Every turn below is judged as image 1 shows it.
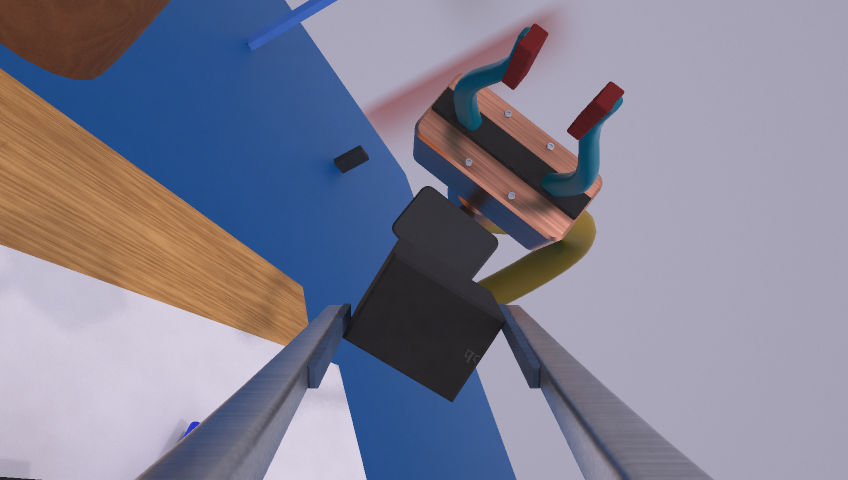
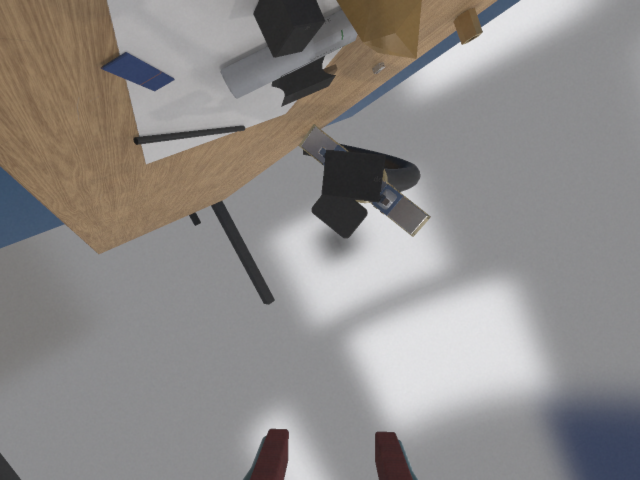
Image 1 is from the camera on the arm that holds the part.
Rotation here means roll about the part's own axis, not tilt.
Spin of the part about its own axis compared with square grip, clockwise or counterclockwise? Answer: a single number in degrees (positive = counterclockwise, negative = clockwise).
-32
